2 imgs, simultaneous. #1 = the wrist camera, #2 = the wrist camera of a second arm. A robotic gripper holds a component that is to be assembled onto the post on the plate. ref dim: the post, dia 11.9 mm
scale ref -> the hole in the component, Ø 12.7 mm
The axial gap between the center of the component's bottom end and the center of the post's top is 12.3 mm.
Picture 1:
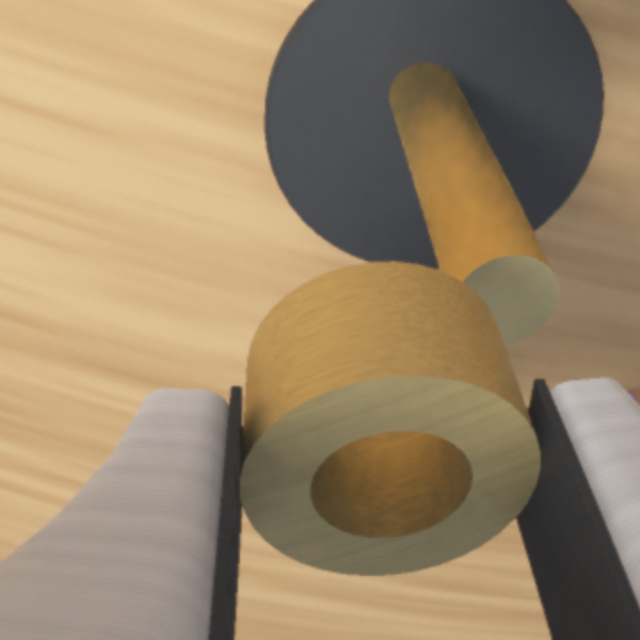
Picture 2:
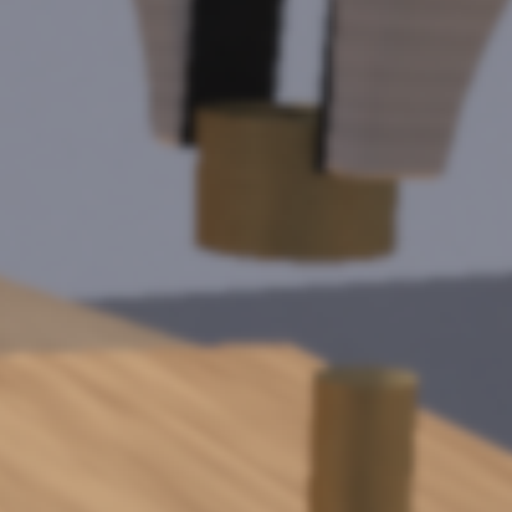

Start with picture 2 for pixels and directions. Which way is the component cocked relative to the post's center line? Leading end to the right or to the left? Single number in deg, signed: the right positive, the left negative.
0

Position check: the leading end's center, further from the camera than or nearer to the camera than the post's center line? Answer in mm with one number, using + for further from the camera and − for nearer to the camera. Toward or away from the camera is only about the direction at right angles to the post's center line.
12.8

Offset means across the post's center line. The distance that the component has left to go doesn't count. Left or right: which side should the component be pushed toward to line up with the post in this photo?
right

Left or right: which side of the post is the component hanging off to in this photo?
left
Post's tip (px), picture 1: (506, 301)
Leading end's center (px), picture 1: (375, 365)
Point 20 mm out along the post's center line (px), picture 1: (553, 425)
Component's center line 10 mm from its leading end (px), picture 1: (385, 439)
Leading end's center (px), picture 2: (294, 247)
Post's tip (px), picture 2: (365, 376)
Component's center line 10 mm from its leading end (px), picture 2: (297, 161)
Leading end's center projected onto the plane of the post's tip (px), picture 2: (289, 351)
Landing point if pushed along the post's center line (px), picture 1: (364, 292)
